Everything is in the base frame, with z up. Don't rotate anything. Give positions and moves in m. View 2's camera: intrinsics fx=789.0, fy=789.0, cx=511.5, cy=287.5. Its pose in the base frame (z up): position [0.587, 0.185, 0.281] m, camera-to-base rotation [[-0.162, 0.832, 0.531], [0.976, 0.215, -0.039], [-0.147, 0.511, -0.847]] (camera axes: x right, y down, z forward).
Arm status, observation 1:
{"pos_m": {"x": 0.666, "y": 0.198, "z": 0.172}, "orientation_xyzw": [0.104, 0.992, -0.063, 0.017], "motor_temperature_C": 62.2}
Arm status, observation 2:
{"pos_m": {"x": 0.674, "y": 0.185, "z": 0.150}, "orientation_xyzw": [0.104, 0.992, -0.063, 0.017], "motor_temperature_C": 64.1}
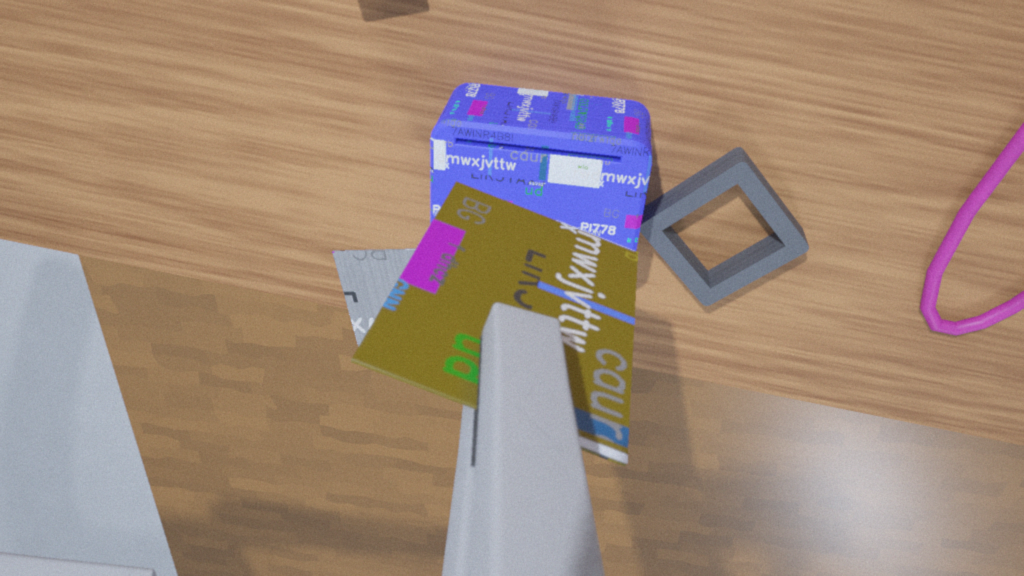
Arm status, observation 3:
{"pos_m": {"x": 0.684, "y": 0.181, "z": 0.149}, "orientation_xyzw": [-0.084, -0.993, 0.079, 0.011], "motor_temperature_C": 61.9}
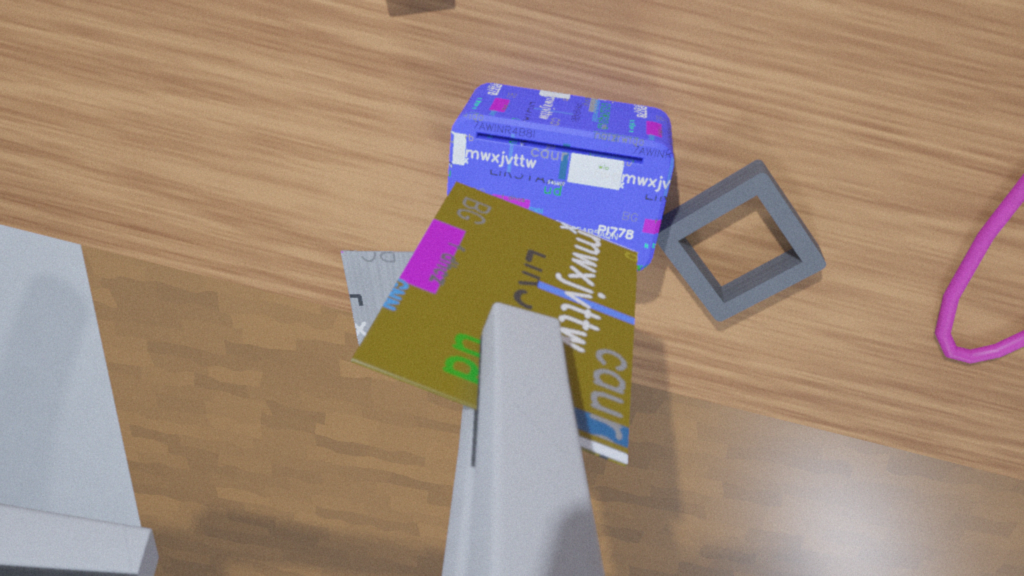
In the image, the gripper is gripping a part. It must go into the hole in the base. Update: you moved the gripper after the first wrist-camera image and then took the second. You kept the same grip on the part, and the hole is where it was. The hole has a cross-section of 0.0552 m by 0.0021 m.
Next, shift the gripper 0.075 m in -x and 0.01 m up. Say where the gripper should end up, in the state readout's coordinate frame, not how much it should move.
{"x": 0.609, "y": 0.181, "z": 0.159}
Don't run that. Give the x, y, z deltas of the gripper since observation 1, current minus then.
{"x": 0.018, "y": -0.017, "z": -0.023}
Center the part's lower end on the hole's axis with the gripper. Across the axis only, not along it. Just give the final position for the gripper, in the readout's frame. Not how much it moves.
{"x": 0.683, "y": 0.179, "z": 0.149}
